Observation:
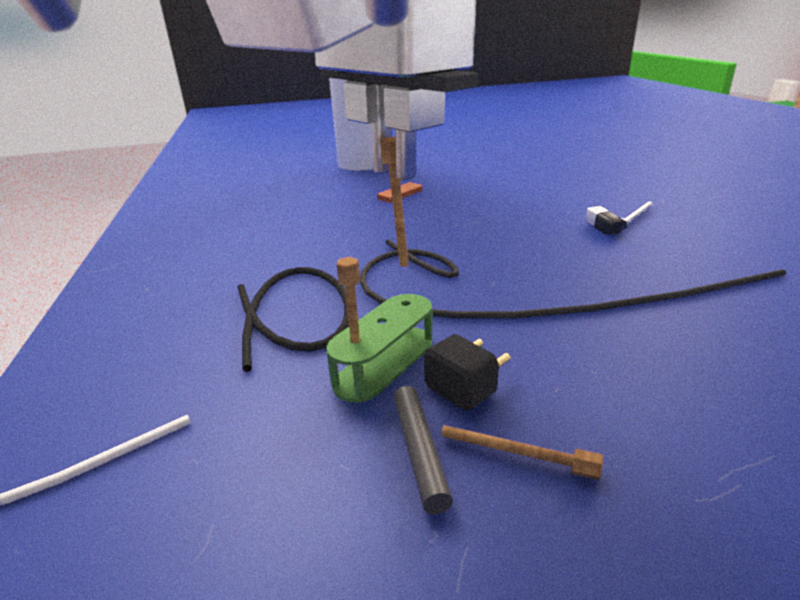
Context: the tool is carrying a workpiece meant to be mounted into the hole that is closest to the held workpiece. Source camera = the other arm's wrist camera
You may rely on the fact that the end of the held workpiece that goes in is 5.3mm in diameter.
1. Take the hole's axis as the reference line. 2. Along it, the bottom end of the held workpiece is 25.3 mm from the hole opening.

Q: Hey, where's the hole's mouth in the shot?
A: (405, 303)
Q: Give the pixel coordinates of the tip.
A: (404, 264)
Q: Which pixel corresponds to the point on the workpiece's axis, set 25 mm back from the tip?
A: (399, 224)
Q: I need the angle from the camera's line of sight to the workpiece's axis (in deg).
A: 63
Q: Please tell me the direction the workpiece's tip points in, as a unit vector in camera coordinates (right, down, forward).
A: [0.10, 0.85, 0.51]
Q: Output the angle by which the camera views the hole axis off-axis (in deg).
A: 60
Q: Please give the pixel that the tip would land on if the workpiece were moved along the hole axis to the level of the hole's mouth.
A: (405, 303)
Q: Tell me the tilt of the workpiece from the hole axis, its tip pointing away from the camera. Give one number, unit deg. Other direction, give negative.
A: 1
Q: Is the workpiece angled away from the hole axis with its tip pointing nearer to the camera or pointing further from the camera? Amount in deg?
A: 1° further
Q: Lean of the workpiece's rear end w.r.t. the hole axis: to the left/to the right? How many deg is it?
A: 3° left
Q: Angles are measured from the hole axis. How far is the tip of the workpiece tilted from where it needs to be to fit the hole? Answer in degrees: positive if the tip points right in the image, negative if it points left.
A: +3°
